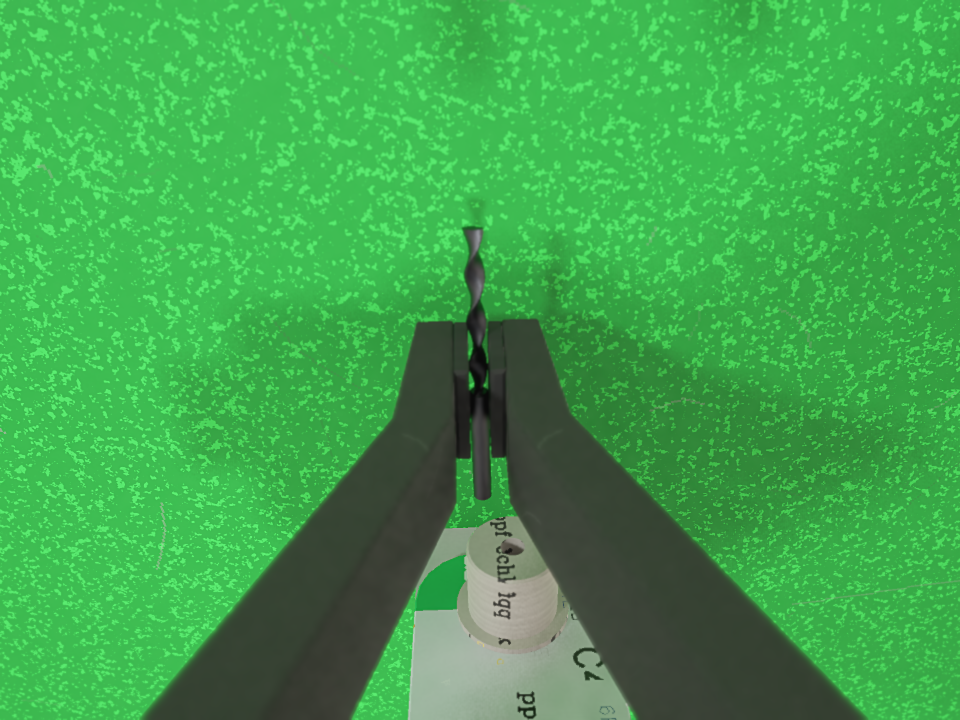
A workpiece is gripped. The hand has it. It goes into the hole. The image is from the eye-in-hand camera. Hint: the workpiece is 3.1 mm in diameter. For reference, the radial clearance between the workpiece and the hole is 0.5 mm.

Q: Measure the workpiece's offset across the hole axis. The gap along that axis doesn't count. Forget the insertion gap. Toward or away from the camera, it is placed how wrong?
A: Too far away from the camera

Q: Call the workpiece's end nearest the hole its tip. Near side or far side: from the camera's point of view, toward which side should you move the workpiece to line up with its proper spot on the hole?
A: Near side

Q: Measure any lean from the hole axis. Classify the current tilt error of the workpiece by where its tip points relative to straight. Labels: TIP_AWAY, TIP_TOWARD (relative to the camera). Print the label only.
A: TIP_AWAY

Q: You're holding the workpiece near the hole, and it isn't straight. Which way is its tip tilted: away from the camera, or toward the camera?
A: away

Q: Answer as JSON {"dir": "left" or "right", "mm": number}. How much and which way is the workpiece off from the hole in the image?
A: {"dir": "left", "mm": 5}

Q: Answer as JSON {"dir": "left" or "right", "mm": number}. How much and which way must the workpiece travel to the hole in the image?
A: {"dir": "right", "mm": 5}

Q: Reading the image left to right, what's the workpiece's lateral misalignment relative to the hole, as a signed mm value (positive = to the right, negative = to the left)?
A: -5 mm
